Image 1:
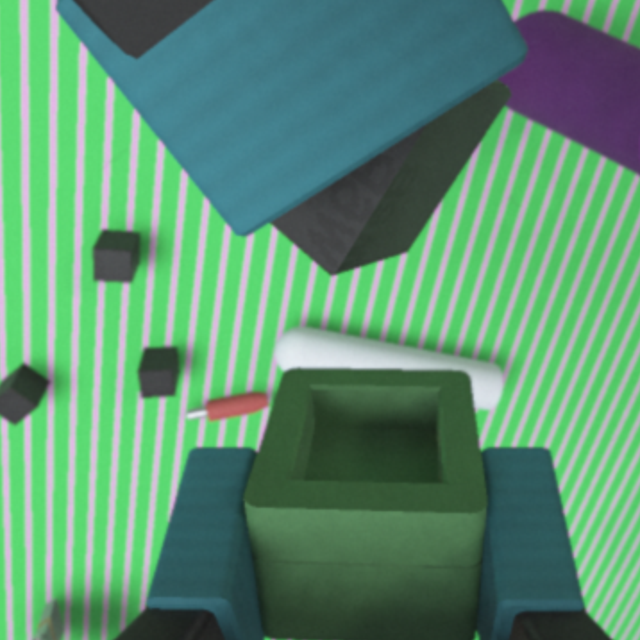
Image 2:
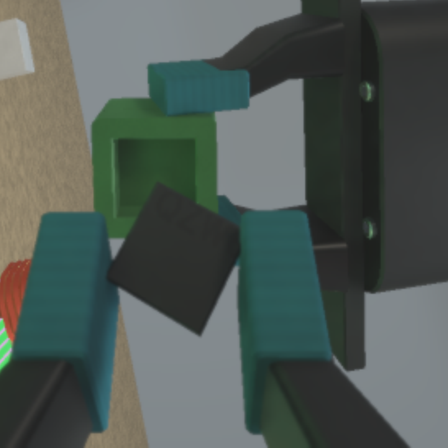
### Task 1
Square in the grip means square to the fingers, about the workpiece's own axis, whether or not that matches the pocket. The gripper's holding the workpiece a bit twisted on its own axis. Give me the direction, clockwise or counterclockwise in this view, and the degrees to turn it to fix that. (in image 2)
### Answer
Counterclockwise, 28.8°

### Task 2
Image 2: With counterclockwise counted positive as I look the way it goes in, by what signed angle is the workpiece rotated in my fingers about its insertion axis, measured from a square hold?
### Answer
-28.8°

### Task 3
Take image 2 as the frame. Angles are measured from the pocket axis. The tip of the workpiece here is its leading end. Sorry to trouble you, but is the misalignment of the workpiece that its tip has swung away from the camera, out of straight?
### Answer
Yes

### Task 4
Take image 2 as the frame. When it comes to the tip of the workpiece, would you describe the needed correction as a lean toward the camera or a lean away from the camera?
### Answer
Toward

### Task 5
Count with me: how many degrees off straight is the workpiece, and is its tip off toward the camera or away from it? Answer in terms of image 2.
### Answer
30.3 degrees, away from the camera.

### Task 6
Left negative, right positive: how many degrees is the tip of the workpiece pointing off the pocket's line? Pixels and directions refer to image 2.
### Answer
4.4°

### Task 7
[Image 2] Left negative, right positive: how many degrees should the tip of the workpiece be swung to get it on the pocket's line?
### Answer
-4.4°

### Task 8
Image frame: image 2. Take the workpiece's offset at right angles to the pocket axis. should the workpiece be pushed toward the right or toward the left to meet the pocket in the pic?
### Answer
toward the left

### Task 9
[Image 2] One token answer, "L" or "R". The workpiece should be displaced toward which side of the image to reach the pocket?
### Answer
L

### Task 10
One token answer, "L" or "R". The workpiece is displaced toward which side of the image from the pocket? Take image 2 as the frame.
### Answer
R

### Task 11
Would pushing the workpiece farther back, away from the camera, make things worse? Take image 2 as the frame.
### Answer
Yes

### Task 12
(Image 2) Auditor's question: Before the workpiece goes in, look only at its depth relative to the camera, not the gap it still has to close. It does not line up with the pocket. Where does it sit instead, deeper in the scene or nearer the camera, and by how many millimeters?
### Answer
Deeper in the scene, 3.6 mm

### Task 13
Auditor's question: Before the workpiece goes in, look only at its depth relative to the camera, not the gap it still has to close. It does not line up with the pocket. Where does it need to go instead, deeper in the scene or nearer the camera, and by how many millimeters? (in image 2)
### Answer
Nearer the camera, 3.6 mm

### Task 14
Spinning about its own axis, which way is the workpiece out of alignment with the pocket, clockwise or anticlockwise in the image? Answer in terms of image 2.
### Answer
It's out clockwise.
